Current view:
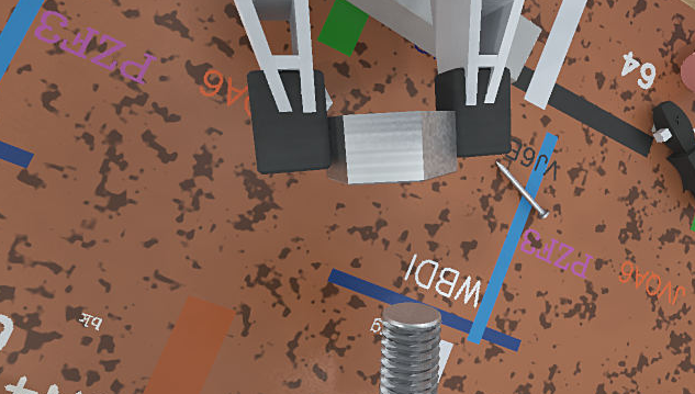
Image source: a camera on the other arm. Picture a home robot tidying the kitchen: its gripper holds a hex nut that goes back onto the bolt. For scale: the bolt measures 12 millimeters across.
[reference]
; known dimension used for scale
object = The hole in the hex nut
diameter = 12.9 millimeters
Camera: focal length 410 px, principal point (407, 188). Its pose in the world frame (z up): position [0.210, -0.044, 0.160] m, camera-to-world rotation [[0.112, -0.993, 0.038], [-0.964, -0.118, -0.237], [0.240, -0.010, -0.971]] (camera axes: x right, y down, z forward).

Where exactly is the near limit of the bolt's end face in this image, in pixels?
(412, 324)
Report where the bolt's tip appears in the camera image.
(412, 312)
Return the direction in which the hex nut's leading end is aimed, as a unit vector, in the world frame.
[-0.97, -0.21, -0.15]
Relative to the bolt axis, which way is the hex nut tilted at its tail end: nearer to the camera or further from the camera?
Nearer
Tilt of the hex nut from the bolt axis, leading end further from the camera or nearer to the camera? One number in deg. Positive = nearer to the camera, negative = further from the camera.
-3.8
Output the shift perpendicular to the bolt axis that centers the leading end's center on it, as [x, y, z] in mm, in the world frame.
[1.4, -6.6, -7.2]
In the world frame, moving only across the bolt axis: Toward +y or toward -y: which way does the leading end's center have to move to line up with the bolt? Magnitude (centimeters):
0.66 cm -y
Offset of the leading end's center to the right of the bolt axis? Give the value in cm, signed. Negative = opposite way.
-0.48
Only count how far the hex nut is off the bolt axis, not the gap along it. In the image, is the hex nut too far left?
Yes
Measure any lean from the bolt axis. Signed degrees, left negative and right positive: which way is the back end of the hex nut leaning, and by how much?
-5.7°
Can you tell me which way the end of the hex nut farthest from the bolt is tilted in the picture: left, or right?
Left
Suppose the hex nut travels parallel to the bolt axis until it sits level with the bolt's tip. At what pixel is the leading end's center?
(385, 330)
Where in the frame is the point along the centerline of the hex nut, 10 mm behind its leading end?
(387, 115)
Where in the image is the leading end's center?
(391, 175)
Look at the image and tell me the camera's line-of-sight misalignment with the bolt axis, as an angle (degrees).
68.1
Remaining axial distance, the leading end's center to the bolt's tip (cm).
2.72 cm
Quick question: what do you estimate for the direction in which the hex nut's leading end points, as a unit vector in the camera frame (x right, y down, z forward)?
[0.05, 0.99, 0.16]
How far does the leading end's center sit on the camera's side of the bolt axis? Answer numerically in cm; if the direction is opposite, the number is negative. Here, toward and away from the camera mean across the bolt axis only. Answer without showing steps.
0.86
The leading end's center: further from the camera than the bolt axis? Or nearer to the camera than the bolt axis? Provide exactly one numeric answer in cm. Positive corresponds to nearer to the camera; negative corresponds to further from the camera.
0.86
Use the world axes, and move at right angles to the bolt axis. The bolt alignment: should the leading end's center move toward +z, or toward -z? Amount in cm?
0.72 cm -z
